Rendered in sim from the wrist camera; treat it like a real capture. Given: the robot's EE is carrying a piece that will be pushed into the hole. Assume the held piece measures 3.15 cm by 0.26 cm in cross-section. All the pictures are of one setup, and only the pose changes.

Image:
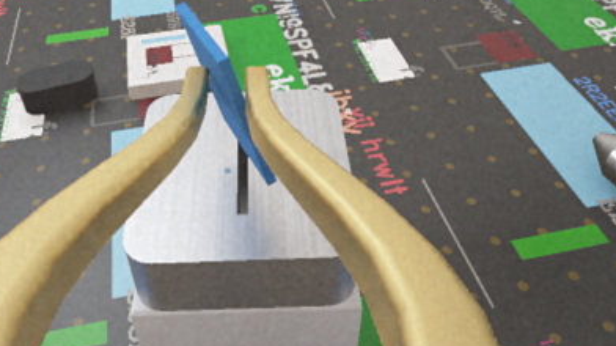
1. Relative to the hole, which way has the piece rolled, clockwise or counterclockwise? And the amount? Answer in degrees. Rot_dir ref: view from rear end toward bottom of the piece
counterclockwise, 23.8 degrees

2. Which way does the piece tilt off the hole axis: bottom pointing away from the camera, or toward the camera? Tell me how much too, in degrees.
toward, 1.2 degrees

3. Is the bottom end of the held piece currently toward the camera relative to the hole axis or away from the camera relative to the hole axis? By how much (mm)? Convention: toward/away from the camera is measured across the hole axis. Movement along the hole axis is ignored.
toward, 3.9 mm
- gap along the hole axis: 12.7 mm

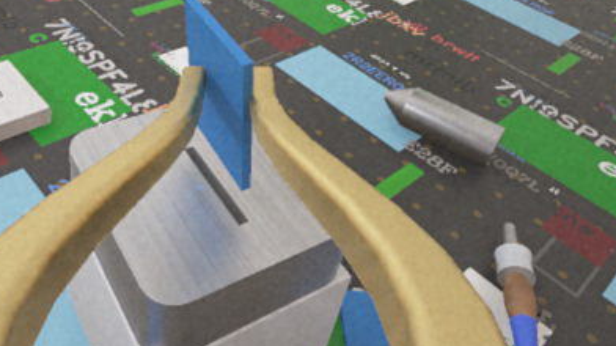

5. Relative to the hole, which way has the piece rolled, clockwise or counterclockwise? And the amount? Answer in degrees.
clockwise, 3.2 degrees

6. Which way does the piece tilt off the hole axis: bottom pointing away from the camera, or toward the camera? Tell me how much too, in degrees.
away, 4.2 degrees

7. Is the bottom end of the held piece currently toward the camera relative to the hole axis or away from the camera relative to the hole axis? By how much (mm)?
away, 3.1 mm
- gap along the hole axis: 9.4 mm
